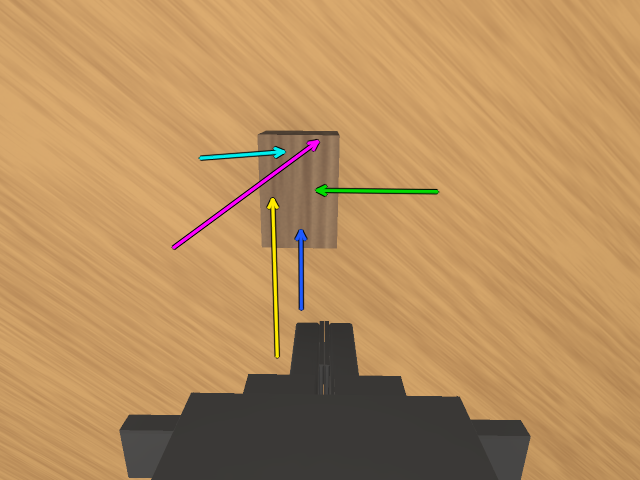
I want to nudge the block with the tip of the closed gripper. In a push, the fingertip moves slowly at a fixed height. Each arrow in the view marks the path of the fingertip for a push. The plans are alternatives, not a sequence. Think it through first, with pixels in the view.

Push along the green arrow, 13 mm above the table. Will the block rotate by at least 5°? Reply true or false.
Center of mass: (300, 187)
Path: (436, 191) to (317, 190)
The line of the push goes through the center of mass.
That leaves almost no lever to turn it.
Answer: false

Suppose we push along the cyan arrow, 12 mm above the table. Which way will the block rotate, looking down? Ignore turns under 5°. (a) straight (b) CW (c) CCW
Center of mass: (300, 187)
Path: (200, 158) to (283, 151)
Looking along the push, its line passes 12 mm left of the center of mass.
Pushing on the left turns it clockwise.
Answer: b
